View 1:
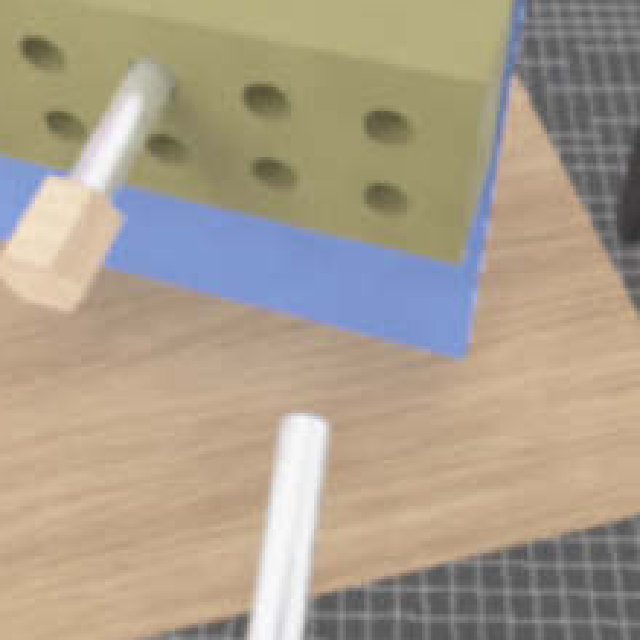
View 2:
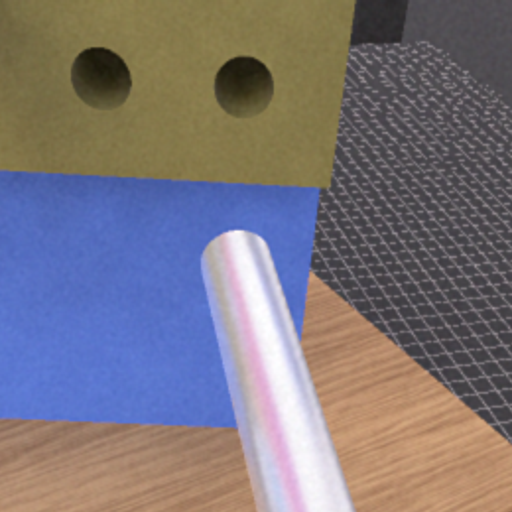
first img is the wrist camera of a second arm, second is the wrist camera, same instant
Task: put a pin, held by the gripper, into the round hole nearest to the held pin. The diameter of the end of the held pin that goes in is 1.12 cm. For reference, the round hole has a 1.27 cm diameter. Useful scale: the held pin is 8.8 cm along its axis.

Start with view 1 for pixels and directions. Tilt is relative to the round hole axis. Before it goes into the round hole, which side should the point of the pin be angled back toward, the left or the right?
It should be angled back toward the right.

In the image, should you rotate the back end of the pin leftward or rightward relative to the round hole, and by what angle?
Leftward, 11°

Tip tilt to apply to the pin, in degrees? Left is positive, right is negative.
-11°

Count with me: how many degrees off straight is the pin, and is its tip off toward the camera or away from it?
2 degrees, toward the camera.

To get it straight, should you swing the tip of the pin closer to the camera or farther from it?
farther

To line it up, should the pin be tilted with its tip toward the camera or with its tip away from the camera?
Tilt it 2° with its tip away from the camera.

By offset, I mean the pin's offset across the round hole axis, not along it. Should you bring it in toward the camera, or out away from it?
In toward the camera

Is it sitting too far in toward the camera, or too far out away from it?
Too far out away from it

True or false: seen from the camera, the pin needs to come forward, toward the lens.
True
